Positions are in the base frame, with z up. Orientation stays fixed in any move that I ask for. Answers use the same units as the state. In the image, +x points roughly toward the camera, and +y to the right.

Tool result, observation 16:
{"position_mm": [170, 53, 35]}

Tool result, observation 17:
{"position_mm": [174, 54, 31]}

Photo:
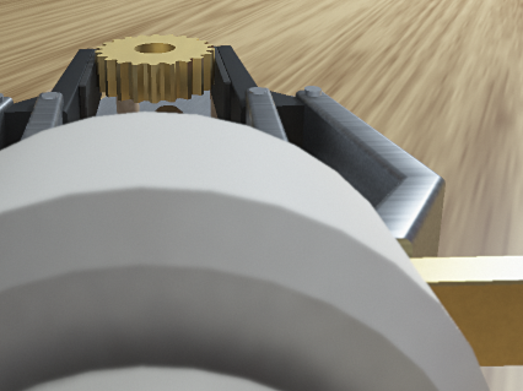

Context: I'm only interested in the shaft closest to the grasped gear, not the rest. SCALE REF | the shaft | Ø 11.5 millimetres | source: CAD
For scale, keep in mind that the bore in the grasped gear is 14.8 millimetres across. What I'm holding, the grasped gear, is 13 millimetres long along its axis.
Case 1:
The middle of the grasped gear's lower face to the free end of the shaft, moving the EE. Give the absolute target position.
[175, 58, 21]
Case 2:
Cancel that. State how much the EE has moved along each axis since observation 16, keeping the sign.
[4, 1, -4]
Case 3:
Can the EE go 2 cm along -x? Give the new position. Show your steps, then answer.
Now at [174, 54, 31]
Move by [-20, 0, 0]
x: 174 - 20 = 154
y: 54 + 0 = 54
z: 31 + 0 = 31
=> [154, 54, 31]
